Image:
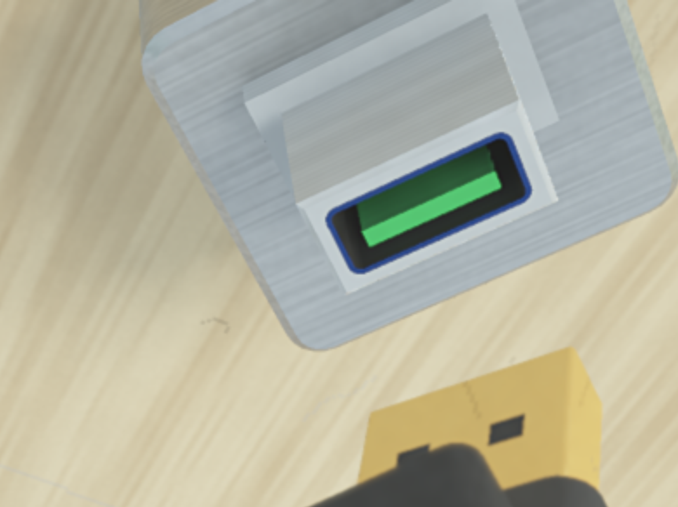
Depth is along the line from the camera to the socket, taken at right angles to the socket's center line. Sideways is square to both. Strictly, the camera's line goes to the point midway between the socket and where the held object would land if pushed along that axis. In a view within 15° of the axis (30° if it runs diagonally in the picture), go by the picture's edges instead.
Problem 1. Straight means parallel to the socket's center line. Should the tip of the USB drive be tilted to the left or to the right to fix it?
The tip should be tilted to the left.
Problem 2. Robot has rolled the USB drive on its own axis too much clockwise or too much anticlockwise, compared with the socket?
anticlockwise
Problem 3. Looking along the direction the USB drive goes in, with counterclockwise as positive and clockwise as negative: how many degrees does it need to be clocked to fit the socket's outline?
-3.9°
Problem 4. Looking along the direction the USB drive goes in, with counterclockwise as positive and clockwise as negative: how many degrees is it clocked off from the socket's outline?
3.9°
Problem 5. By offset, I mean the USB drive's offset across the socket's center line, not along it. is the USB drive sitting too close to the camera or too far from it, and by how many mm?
too close to the camera, 4 mm
